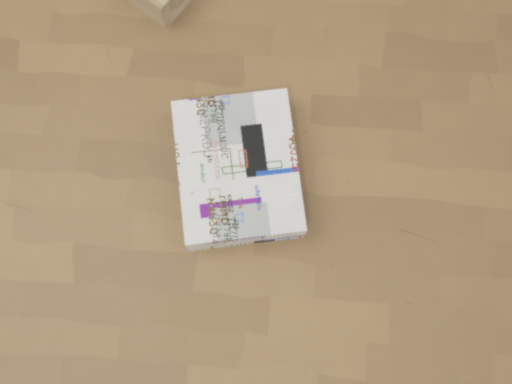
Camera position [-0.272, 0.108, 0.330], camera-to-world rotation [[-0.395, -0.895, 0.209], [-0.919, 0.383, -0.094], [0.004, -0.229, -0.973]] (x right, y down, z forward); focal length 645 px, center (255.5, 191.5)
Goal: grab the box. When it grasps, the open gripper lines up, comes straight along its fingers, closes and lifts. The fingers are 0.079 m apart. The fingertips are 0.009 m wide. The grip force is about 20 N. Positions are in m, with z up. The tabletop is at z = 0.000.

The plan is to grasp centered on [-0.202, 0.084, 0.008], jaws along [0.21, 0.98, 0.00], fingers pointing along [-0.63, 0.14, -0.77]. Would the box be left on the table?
No
